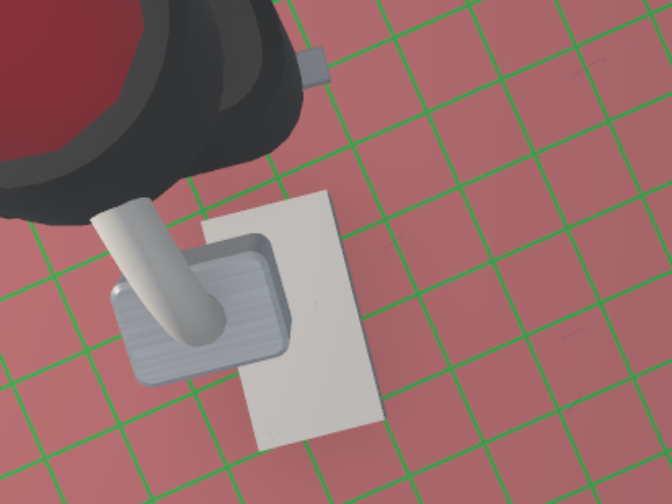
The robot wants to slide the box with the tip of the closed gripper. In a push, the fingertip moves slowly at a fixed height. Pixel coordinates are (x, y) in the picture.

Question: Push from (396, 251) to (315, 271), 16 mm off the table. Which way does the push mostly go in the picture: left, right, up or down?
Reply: left

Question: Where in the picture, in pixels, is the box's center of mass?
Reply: (296, 321)

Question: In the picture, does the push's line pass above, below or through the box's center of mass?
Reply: Above it

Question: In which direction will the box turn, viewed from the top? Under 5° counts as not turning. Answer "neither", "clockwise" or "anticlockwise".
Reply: anticlockwise
